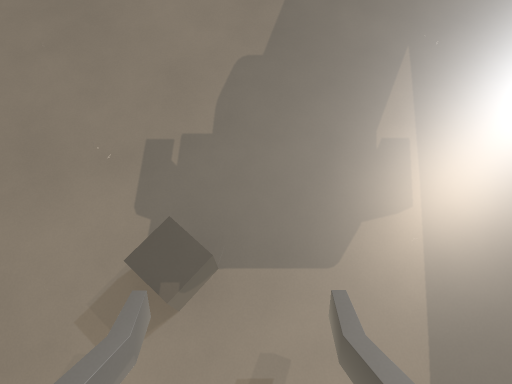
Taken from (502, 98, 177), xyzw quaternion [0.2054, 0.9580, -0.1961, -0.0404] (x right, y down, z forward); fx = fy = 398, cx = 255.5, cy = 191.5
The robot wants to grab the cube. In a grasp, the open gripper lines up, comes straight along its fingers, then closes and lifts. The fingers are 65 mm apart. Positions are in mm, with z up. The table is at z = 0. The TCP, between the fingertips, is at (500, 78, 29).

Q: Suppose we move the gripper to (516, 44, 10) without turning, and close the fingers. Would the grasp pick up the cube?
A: Yes
